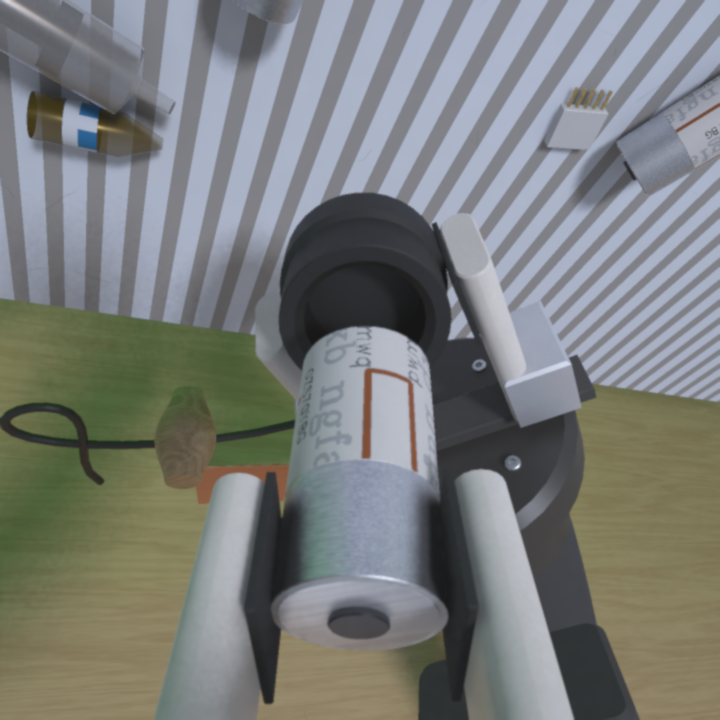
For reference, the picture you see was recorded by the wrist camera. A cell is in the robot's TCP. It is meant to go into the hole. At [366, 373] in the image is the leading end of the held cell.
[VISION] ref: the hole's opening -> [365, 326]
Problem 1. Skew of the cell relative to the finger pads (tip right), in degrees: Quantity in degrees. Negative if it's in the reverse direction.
2
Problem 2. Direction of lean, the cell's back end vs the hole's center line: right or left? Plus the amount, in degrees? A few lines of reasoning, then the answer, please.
Tip at [366, 373]
50 mm back along its center line: [359, 618]
If it were straight, that would be at [372, 585]
The difference has a component of 15.6 px left
At about 7.15 px/mm, that's 15.6 / 7.15 = 2.2 mm
Its back end leans asin(2.2 / 50) = 3° that way, so its tip points right
Final answer: left, 3°
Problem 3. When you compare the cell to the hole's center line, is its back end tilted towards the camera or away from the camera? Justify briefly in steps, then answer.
If it were straight, the cell would be seen about 35° from end-on
It's seen about 45° from end-on
Its back end leans 45 - 35 = 10° away from the camera, so its tip points towards the camera
Final answer: away
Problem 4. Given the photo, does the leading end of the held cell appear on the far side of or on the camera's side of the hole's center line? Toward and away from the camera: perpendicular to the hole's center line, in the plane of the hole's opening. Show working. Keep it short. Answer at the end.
Tip at [366, 373], hole at [365, 326]
Gap along the axis ≈ 13.2 mm
Pushed straight in, it lands at [364, 339]
Its miss has a component of 13.2 px away from the camera
Scale that way ≈ 3.84 px/mm
Offset = 13.2 / 3.84 = 3.4 mm
Final answer: far side
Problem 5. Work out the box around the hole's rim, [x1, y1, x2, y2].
[303, 269, 426, 376]
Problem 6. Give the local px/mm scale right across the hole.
4.5
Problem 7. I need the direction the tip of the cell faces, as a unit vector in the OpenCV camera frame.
[0.03, -0.69, 0.72]
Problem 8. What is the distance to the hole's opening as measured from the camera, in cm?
13.0 cm
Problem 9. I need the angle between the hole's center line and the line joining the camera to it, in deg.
30°
